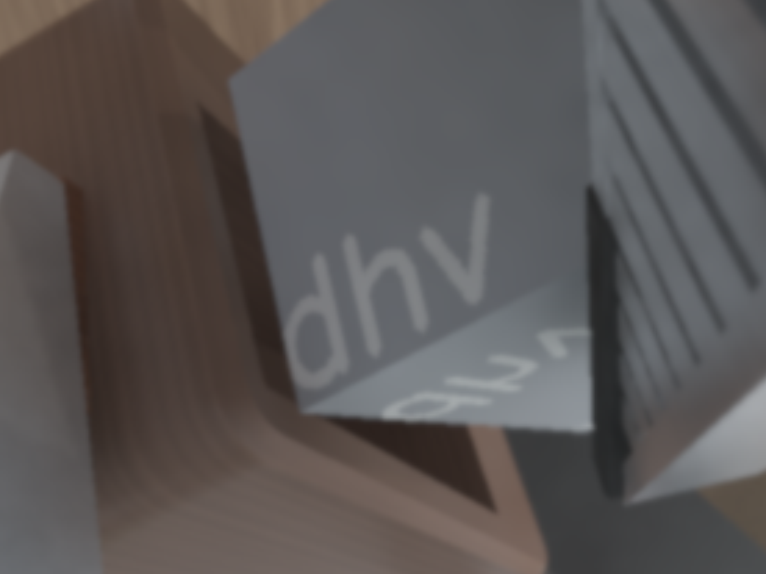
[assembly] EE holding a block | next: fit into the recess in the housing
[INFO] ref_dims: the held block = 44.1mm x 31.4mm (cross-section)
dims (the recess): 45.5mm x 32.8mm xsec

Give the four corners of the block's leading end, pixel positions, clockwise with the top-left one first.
(230, 87), (517, 209), (581, 429), (300, 409)

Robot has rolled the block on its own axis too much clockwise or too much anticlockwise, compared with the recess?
anticlockwise

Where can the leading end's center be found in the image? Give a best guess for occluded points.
(434, 286)

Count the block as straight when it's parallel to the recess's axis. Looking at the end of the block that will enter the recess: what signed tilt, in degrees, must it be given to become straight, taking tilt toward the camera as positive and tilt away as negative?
20°

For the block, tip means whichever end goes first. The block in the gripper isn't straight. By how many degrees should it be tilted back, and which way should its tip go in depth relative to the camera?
20°, tip toward the camera

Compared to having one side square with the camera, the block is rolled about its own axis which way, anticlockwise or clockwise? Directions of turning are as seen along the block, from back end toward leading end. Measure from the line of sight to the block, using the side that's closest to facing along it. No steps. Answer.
clockwise

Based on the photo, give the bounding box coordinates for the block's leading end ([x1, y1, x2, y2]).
[230, 87, 581, 429]

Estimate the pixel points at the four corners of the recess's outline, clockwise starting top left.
(197, 101), (427, 309), (499, 515), (264, 386)

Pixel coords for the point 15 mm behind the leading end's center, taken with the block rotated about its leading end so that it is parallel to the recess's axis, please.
(559, 220)

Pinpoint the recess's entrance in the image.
(369, 337)

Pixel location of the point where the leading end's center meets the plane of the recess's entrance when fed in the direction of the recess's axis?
(356, 327)

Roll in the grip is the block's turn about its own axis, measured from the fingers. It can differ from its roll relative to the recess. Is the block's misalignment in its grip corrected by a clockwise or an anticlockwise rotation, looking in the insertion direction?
Clockwise

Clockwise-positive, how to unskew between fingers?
+22°

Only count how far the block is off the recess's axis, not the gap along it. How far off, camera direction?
1.9 mm too close to the camera.

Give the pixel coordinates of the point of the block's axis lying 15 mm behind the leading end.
(546, 224)
